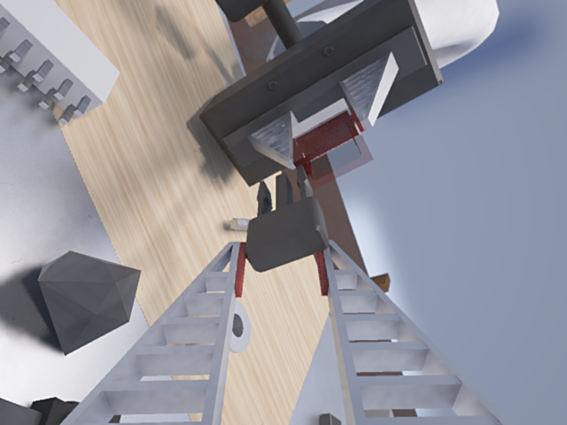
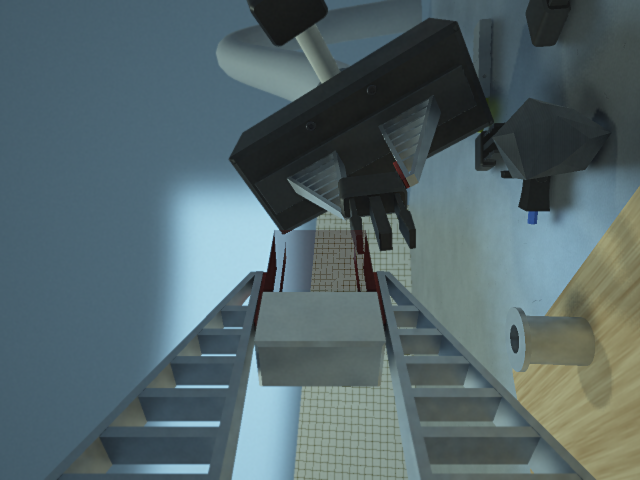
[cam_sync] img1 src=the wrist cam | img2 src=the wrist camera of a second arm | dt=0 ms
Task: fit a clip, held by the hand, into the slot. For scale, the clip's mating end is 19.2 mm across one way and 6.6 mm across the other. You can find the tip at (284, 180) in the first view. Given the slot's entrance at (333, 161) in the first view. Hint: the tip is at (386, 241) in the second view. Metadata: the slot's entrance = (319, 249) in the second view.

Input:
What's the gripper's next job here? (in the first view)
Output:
Turn the clip 7° counterclockwise, as seen from its back end. Move the clip 18.6 mm right and 5.6 mm to the near side. Then push it straight in.
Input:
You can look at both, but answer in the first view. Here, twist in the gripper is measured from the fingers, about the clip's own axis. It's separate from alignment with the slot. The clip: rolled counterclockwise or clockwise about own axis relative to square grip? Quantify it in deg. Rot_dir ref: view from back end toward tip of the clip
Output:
24° counterclockwise
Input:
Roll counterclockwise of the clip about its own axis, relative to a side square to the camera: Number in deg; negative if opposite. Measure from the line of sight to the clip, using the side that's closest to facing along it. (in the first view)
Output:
22
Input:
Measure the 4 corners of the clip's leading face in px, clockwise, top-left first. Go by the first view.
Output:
(259, 181), (301, 164), (308, 179), (266, 195)
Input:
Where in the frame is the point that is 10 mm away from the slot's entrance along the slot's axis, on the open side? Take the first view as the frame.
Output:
(335, 172)
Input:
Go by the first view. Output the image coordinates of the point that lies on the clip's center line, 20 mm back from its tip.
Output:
(285, 208)
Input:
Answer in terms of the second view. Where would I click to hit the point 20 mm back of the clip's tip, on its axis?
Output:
(376, 211)
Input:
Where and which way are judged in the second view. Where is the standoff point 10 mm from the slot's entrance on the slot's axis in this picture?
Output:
(319, 232)
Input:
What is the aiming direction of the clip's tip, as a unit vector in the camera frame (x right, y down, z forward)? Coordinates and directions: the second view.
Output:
[0.02, 0.50, -0.87]
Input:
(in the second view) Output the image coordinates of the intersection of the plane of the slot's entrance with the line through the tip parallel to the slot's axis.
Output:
(386, 242)
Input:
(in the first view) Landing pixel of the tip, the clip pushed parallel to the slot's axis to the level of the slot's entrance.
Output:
(284, 180)
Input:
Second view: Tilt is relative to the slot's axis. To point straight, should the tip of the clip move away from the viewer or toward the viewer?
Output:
away
